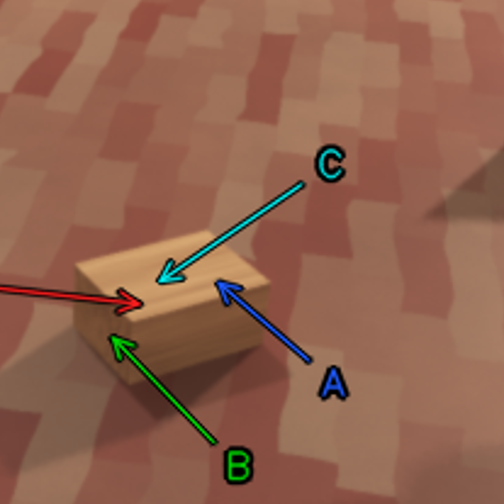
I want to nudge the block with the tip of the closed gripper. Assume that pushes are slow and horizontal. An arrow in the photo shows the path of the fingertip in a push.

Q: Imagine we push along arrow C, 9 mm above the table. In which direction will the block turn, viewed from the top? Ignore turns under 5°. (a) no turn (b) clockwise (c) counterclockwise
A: c
